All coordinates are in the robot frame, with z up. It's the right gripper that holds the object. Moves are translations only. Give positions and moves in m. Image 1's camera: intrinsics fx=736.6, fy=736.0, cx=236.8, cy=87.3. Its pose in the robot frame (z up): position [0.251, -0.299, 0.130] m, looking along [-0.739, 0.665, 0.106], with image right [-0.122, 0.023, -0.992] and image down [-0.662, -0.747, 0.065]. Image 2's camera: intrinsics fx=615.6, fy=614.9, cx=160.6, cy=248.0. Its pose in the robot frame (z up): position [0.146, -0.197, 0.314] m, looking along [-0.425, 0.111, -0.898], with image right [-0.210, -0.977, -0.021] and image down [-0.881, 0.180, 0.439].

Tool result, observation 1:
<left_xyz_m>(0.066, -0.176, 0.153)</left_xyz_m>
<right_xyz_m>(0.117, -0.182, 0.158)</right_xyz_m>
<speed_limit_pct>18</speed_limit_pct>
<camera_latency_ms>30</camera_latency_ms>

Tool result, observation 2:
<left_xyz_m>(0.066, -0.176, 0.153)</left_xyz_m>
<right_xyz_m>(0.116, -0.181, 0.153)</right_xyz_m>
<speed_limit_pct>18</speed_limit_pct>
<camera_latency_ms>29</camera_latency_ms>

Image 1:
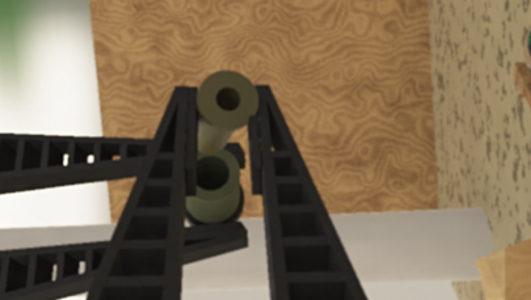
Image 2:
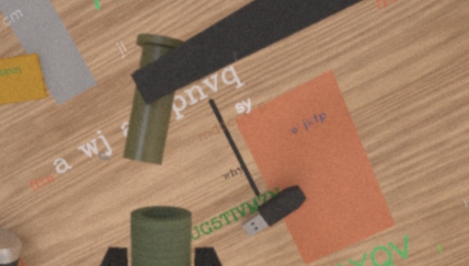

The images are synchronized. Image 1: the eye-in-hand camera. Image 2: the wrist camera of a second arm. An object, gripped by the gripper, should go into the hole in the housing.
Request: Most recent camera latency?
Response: 29 ms

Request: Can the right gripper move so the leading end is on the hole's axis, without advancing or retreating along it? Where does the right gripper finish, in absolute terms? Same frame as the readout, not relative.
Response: (0.115, -0.186, 0.153)
